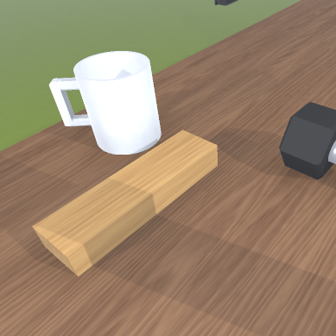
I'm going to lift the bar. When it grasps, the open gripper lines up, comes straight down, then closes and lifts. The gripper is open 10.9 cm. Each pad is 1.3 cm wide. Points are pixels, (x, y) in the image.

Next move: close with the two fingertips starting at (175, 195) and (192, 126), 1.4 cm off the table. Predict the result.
It slips out as the fingers close.
